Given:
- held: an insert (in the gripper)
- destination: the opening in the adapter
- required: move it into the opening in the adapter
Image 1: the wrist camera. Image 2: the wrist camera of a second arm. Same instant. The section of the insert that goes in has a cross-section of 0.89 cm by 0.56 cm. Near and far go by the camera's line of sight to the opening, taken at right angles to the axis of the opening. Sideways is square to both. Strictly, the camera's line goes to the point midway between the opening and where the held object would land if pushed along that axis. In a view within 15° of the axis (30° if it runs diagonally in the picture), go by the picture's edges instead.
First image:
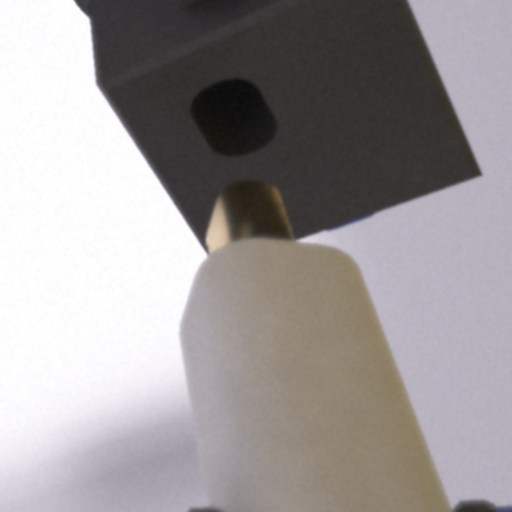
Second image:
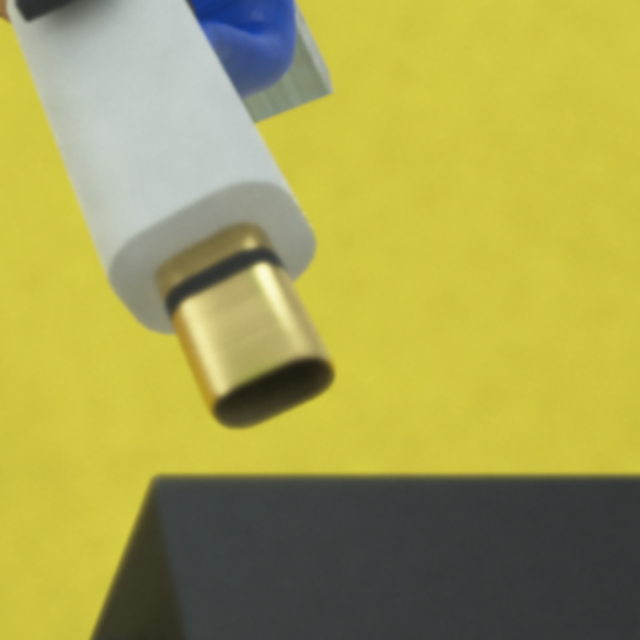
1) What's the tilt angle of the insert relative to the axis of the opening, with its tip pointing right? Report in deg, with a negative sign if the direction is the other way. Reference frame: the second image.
6
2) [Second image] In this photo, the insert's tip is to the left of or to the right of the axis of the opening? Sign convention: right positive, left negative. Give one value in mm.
3
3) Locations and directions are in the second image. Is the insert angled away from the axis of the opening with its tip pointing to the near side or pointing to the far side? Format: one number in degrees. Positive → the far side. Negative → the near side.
0
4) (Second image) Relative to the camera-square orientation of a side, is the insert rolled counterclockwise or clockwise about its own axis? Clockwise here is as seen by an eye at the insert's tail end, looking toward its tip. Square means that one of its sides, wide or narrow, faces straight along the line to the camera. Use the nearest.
Clockwise
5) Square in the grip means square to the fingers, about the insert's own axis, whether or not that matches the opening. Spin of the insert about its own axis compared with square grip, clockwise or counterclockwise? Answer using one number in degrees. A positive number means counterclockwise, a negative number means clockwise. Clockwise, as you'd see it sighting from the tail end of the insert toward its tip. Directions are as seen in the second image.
-2
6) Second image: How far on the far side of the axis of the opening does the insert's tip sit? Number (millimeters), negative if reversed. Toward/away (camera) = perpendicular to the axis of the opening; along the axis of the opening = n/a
-1
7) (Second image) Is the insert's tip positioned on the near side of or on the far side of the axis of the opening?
Near side
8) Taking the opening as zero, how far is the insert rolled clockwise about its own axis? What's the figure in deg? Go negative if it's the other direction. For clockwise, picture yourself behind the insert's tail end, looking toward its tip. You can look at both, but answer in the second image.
36
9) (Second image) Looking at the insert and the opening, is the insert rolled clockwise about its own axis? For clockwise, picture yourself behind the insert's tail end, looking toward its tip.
Yes
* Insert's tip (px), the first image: [242, 216]
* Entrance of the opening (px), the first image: [233, 118]
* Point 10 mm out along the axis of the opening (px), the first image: [248, 183]
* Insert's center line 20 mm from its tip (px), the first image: [281, 361]
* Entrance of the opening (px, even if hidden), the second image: [277, 554]
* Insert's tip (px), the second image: [272, 393]
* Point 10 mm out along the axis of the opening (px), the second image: [242, 428]
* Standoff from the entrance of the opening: 12 mm
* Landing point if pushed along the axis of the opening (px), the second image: [317, 540]
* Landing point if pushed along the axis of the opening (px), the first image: [225, 139]
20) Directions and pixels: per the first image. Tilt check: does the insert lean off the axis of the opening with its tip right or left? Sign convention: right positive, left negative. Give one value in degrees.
-2
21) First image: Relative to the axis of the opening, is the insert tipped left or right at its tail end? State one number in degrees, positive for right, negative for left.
2
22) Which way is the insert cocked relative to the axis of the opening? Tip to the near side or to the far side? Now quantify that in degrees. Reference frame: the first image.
6° to the far side
